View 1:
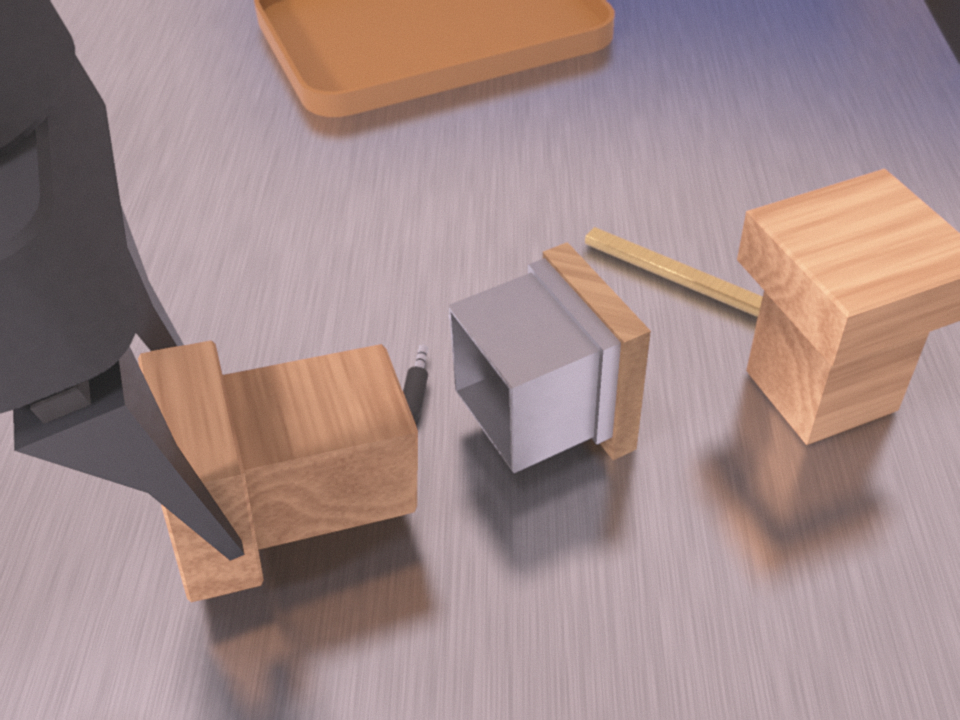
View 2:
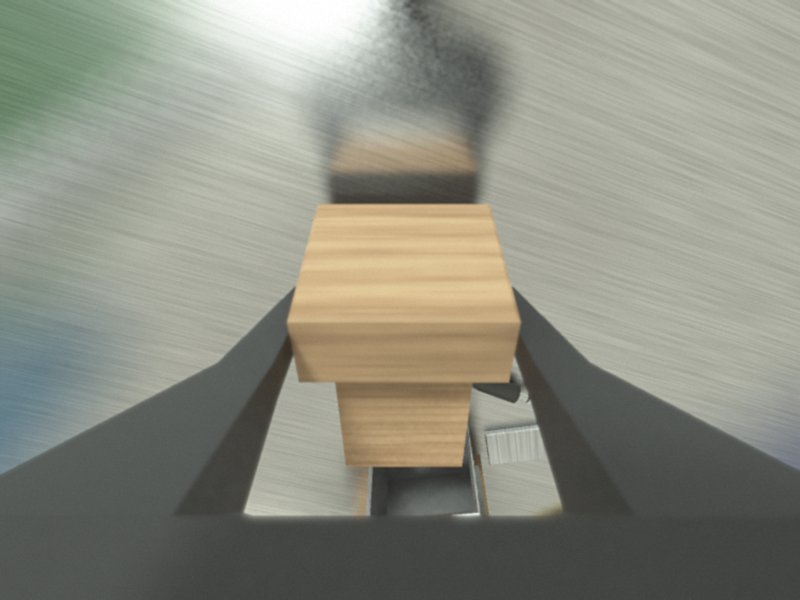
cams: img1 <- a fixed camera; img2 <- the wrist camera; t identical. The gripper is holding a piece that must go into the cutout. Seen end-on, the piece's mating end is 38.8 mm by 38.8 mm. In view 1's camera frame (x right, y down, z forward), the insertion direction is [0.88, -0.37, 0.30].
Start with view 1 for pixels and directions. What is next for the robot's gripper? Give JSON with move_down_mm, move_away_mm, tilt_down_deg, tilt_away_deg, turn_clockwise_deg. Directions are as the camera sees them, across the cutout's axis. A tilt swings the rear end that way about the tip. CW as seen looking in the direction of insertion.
{"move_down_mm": -1.2, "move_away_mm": 0.9, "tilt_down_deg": 11, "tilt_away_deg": -2, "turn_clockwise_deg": 0}
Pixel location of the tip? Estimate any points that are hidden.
[401, 427]
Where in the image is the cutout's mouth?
[480, 389]
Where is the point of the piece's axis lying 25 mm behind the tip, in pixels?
[324, 444]
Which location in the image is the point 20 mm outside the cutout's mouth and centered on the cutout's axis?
[426, 413]
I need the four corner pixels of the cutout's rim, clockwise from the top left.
[450, 311], [509, 388], [511, 467], [456, 390]
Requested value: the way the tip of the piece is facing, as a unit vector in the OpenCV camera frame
[0.95, -0.19, 0.26]
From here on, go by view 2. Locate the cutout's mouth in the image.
[420, 470]
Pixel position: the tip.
[403, 421]
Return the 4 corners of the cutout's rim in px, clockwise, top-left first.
[374, 437], [464, 427], [475, 510], [369, 521]
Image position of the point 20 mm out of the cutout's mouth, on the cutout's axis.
[412, 437]
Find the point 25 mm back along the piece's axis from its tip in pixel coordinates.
[403, 375]
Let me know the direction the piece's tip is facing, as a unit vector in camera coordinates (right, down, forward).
[0.00, 0.77, 0.64]
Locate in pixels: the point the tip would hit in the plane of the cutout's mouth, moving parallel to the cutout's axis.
[416, 471]
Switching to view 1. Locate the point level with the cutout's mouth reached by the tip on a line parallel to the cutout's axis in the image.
[483, 392]
